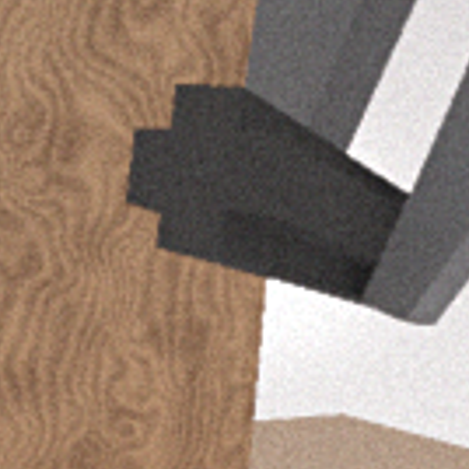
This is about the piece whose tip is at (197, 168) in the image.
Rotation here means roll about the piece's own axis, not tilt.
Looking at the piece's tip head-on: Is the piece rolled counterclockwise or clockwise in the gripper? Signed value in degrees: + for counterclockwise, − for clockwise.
+17
